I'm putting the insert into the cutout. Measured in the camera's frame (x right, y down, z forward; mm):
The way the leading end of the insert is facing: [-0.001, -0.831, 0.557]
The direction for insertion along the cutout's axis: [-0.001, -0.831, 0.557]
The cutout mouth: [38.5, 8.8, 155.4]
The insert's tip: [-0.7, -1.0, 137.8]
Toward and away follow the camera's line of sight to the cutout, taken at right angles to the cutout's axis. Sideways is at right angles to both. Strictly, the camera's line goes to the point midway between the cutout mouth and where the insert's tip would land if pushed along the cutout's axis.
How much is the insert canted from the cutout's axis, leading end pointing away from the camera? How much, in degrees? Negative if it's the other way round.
0
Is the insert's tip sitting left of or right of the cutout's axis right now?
Left
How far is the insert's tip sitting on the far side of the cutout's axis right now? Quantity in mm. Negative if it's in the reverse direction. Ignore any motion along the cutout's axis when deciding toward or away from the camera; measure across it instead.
-25.7
